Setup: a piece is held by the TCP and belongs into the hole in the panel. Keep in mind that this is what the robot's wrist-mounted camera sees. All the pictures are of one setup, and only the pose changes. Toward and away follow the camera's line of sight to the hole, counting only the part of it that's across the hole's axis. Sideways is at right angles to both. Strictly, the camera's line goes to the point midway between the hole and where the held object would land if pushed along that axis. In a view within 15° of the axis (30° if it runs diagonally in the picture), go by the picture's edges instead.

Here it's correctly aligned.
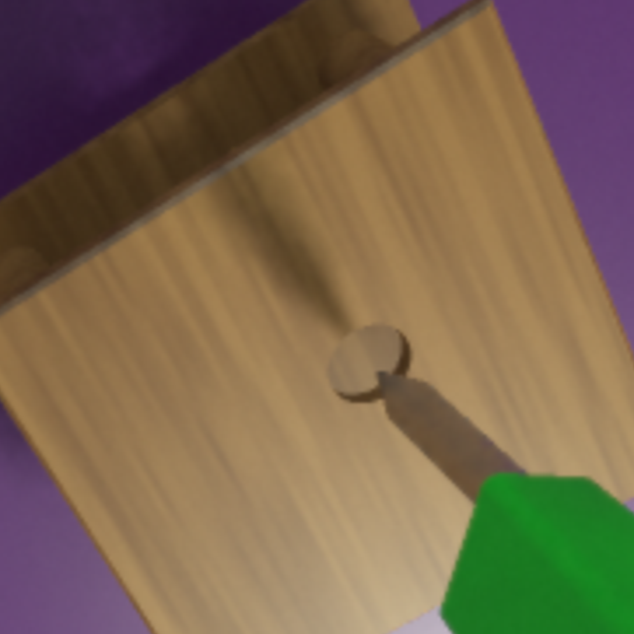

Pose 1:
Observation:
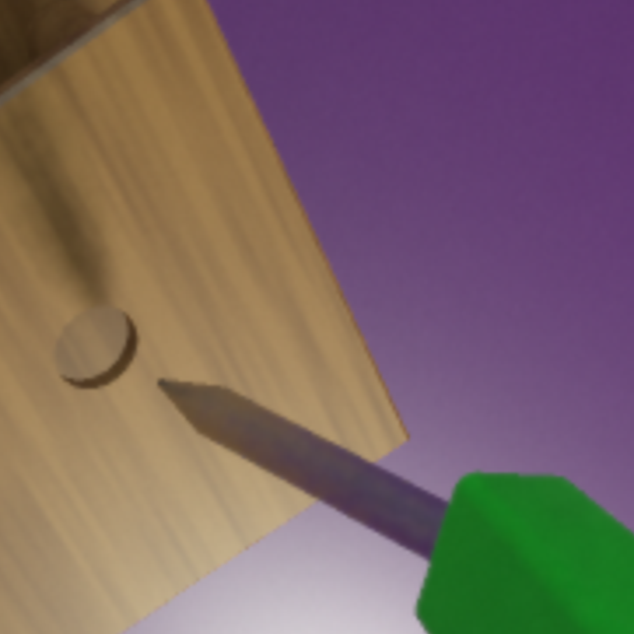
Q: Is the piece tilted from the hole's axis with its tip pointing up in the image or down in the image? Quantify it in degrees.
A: 11.1° down
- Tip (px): [159, 382]
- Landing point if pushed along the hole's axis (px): [139, 363]
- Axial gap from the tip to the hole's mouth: 3 mm

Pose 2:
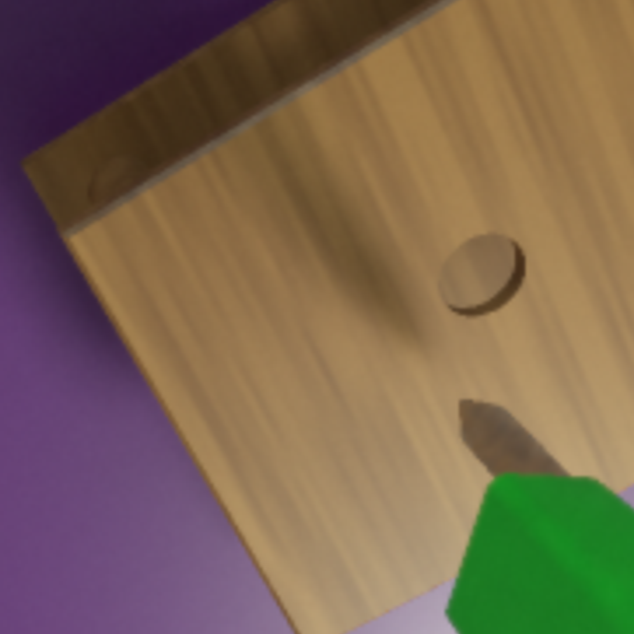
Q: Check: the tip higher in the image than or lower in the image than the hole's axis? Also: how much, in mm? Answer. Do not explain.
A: 7 mm lower
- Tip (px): [462, 401]
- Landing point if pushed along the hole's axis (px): [449, 387]
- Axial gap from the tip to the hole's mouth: 2 mm

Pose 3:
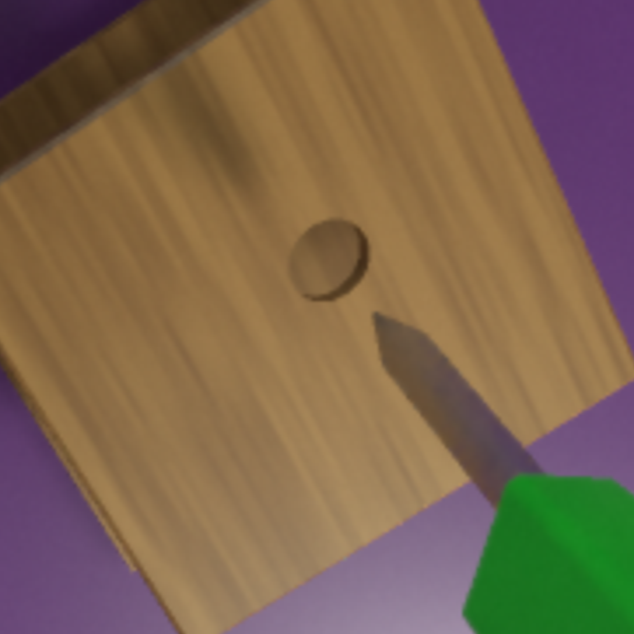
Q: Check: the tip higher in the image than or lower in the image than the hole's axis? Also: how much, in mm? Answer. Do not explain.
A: 1 mm lower
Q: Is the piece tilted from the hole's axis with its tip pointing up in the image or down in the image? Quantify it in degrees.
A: 11.2° up
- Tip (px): [375, 314]
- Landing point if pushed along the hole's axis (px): [334, 289]
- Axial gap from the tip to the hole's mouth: 7 mm

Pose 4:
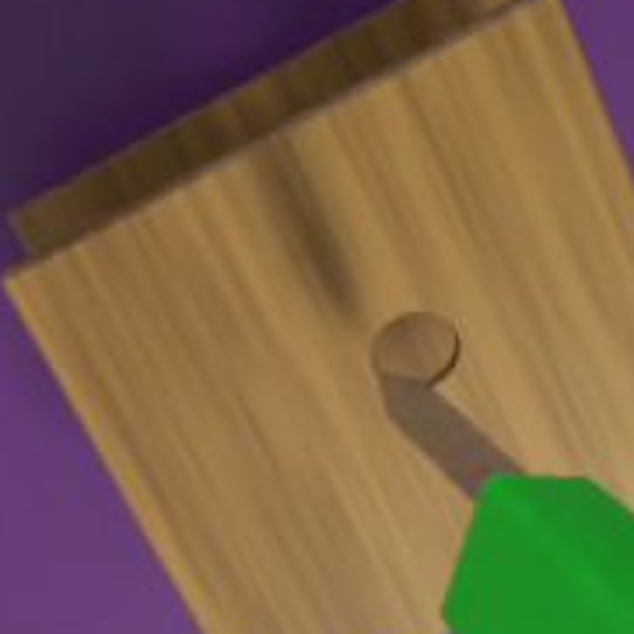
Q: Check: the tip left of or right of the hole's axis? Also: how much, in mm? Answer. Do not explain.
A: 3 mm left
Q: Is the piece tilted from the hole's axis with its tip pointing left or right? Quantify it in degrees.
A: 11.8° left
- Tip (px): [379, 374]
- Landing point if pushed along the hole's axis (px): [375, 363]
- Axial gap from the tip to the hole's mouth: 2 mm

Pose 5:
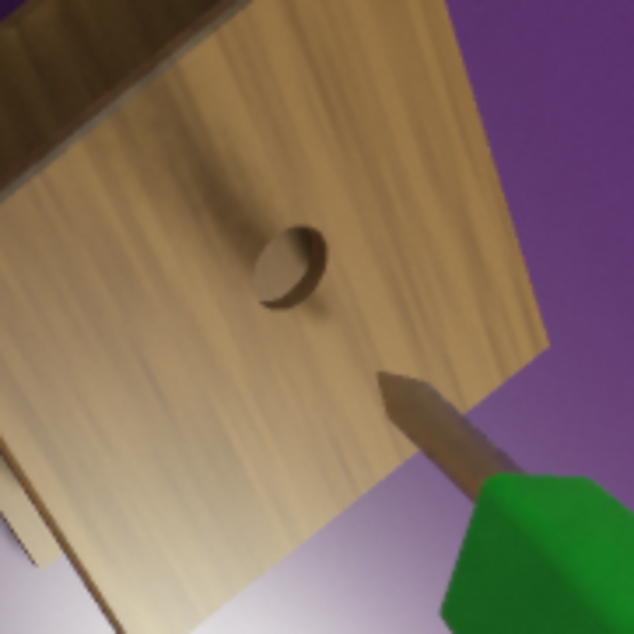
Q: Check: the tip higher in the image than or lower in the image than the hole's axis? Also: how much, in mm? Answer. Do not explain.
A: 3 mm lower
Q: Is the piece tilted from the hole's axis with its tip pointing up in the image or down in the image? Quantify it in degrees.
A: 6.9° up
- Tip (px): [379, 374]
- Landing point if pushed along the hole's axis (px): [351, 357]
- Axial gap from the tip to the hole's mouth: 3 mm

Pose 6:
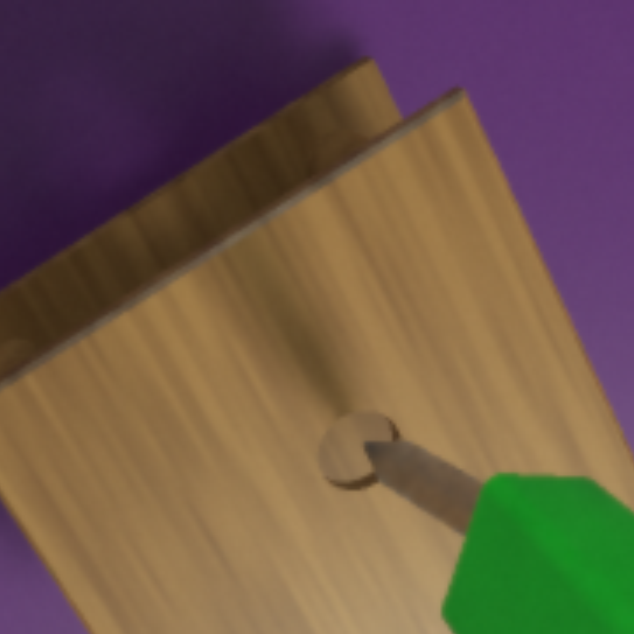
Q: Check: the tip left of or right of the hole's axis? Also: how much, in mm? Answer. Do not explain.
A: 0 mm
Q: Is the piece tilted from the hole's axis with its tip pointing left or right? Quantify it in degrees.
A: 2.9° left
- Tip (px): [366, 444]
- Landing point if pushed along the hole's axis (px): [365, 443]
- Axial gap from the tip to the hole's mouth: 0 mm

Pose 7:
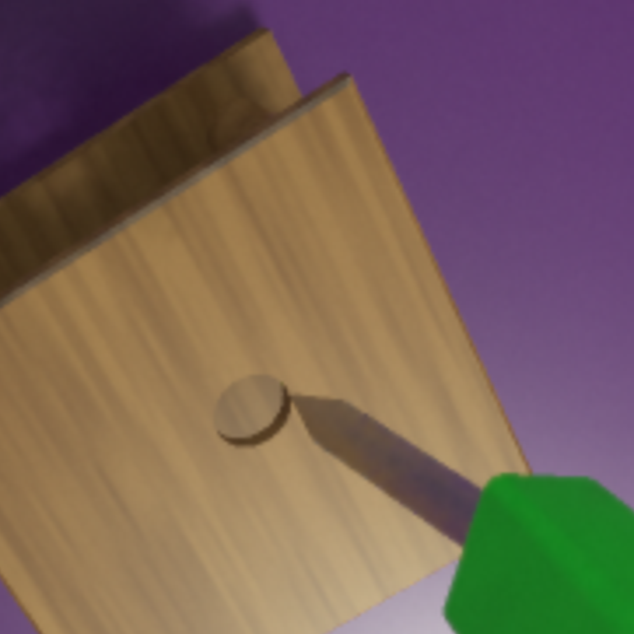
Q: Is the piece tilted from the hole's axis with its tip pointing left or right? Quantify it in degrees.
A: 7.5° left
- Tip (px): [294, 397]
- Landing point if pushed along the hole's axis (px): [250, 350]
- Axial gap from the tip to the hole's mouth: 9 mm
